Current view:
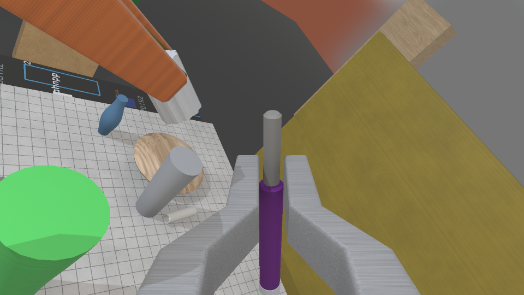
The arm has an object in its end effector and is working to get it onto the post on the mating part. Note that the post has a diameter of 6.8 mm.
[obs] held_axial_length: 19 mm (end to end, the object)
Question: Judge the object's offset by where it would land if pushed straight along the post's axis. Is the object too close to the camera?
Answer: Yes.
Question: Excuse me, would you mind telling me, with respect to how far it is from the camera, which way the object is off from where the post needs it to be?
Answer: Too near the camera
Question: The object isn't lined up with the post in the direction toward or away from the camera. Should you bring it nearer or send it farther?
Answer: Farther
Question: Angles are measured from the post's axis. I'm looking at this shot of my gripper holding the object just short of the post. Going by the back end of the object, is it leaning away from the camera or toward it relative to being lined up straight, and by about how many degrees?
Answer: Toward the camera, 6°
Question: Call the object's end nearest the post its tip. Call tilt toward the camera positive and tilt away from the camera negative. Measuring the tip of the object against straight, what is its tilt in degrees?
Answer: -6°
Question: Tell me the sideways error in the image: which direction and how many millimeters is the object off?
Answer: Left, 32 mm
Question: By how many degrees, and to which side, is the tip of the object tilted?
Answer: 17° to the right
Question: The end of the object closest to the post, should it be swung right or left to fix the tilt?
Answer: It should be swung left.
